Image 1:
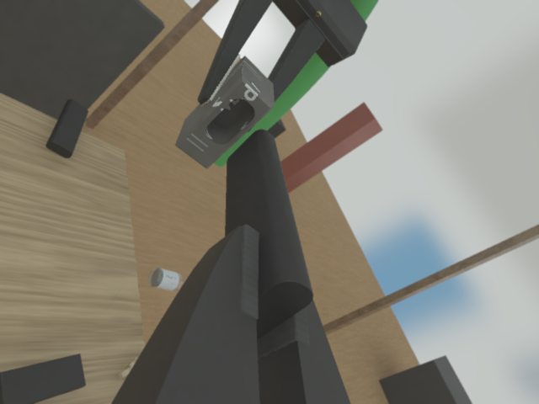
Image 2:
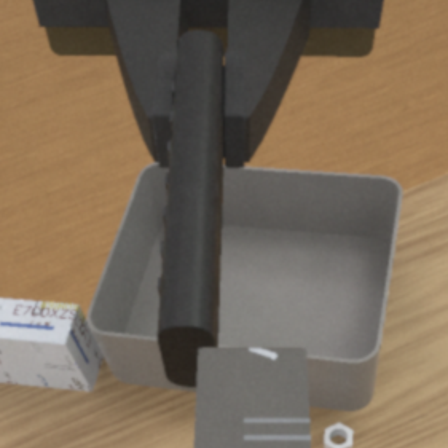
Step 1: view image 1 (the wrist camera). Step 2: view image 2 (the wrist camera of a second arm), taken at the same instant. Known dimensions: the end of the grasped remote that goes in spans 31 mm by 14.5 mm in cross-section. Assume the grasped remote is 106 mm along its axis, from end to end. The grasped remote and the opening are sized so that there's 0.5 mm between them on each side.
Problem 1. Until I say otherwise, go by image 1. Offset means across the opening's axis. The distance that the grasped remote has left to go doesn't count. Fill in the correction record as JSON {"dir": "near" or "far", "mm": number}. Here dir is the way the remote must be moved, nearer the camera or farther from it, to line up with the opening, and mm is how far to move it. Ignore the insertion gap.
{"dir": "near", "mm": 9.8}

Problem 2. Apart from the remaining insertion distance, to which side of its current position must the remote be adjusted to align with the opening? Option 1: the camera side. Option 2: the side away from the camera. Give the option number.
1
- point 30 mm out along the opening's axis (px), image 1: (225, 150)
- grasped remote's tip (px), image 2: (188, 359)
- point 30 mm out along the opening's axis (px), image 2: (250, 311)
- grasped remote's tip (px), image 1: (250, 152)

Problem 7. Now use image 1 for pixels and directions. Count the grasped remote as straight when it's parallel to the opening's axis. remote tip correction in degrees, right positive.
4

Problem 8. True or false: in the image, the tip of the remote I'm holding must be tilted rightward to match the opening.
True
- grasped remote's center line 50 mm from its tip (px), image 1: (256, 204)
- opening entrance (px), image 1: (229, 122)

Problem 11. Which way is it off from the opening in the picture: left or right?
Right
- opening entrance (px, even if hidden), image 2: (249, 401)
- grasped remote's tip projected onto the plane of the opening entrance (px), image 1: (251, 140)
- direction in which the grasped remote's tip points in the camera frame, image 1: [-0.09, -0.57, 0.81]

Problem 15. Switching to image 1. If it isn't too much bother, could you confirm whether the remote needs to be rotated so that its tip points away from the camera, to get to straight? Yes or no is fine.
No

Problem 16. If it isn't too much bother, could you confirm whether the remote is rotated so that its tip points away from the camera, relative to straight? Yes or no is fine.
Yes
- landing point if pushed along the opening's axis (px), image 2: (186, 400)
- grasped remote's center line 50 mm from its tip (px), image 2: (195, 212)

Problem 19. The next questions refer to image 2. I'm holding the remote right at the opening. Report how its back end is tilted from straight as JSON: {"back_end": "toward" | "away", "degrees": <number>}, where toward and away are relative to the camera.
{"back_end": "toward", "degrees": 6}
